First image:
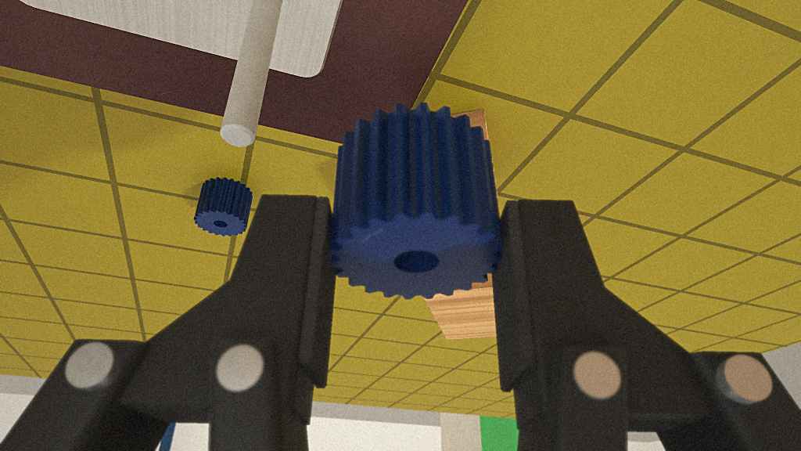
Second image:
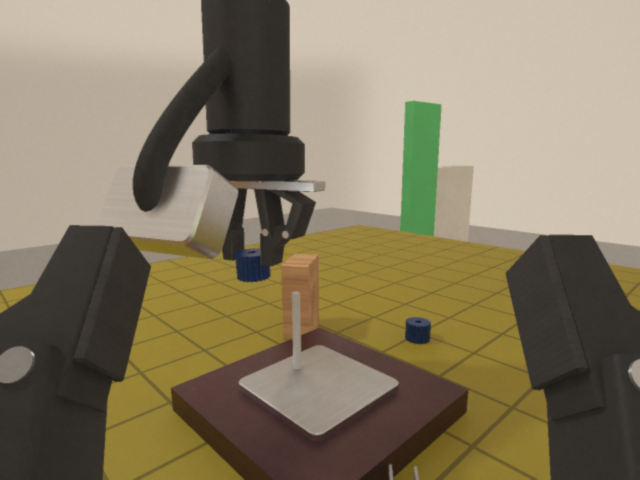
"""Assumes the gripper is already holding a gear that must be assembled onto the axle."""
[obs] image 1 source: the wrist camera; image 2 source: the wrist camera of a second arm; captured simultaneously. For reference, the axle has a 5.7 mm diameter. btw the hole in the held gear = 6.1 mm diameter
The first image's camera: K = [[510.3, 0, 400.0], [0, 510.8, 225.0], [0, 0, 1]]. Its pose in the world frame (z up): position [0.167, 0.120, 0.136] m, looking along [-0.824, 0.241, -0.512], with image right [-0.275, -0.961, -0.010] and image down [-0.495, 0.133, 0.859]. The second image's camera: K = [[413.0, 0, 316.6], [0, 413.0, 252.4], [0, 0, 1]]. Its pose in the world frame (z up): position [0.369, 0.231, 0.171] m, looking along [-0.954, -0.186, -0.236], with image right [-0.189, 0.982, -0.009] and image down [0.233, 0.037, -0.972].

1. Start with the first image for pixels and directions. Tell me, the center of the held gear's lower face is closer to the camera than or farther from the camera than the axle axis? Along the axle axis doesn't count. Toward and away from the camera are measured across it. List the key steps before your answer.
The first image: leading end at (414, 159), axle at (236, 138)
The second image: leading end at (254, 277), axle at (295, 292)
Let g be the gap along the axis, d the offset away from the first image's camera, and s the offset to the right in the first image
s ≈ 28.2 mm
In the first image it looks -3.6 mm out along the axis: 0.79 g + 0.6 d - 0.12 s = -3.6
In the second image it looks -28.6 mm across the axis (right is positive): 0.67 d - 0.74 s = -28.6
Solving: g = 8.5 mm, d = -11.5 mm
=> closer

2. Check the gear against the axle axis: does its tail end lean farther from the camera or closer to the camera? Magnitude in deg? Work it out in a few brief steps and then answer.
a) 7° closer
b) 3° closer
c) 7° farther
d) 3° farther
If it were straight, the gear would be seen about 52° from end-on
It's seen about 49° from end-on
Its tail end leans 52 - 49 = 3° closer to the camera, so its leading end points farther from the camera
=> b

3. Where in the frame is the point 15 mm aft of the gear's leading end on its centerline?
(416, 243)

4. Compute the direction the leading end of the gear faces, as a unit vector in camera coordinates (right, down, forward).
[0.00, -0.83, 0.55]

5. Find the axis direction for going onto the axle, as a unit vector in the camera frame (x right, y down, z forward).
[0.01, -0.86, 0.51]

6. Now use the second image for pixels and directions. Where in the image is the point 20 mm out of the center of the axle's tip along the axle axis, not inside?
(295, 264)

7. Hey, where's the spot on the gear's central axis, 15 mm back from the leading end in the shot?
(252, 256)

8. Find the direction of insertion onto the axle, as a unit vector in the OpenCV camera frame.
[0.01, 0.97, 0.24]

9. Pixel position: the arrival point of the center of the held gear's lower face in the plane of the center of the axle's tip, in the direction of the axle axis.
(254, 288)

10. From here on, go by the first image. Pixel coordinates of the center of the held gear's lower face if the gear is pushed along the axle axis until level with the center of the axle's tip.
(413, 116)

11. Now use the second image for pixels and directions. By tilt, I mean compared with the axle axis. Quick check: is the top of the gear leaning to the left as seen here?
Yes.

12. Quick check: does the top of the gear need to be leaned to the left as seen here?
No.
